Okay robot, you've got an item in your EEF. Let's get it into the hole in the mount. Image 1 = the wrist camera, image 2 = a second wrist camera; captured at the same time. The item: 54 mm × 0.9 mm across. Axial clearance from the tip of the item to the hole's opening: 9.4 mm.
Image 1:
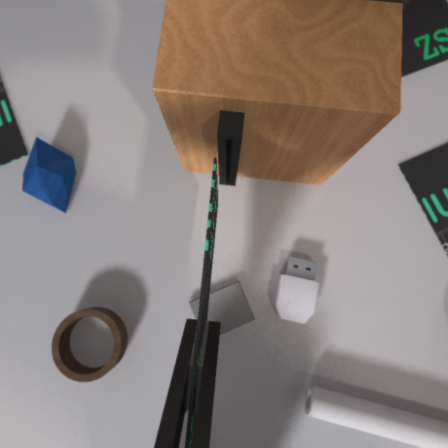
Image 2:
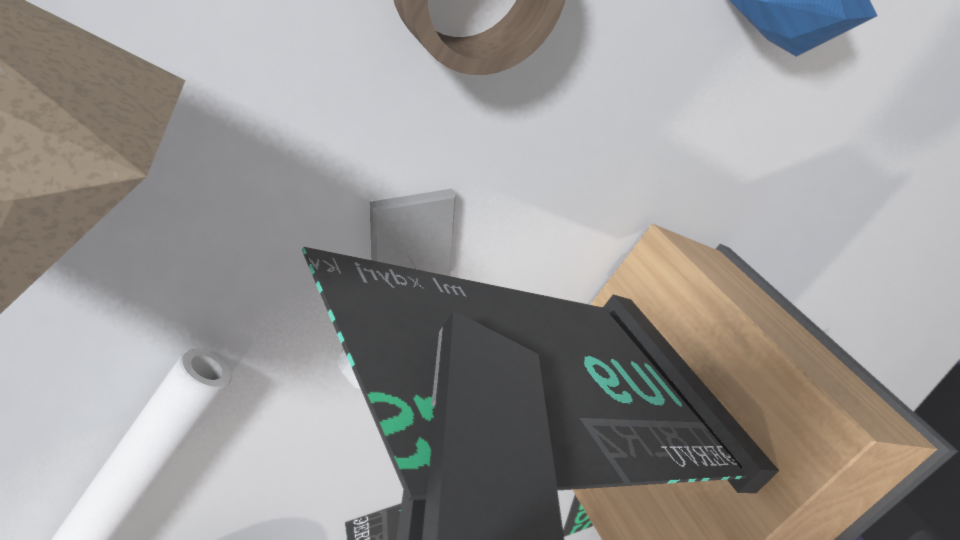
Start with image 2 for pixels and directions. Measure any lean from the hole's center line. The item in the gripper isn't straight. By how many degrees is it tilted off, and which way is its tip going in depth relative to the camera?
2°, tip away from the camera

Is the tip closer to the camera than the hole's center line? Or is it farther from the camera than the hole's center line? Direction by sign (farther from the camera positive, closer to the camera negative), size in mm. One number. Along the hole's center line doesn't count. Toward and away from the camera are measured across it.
-6.4

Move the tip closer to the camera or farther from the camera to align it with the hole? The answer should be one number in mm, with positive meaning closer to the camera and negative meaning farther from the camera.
-6.4

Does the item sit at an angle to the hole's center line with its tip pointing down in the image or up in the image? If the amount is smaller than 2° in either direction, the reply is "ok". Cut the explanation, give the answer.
up

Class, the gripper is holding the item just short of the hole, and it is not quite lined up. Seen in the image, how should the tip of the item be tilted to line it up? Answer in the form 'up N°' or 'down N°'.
down 2°
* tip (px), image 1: (216, 184)
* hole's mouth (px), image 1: (228, 165)
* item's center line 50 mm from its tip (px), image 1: (203, 322)
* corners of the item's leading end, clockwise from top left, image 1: (214, 159), (216, 159), (218, 201), (216, 201)
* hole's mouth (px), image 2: (667, 382)
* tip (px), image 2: (666, 383)
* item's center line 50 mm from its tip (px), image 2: (513, 368)
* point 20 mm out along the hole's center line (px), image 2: (617, 373)
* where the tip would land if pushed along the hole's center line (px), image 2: (689, 387)
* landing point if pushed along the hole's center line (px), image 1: (219, 160)

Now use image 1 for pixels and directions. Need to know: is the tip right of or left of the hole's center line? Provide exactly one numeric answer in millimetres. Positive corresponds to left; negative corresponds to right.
3.7

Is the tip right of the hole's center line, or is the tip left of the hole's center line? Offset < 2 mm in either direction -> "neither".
left
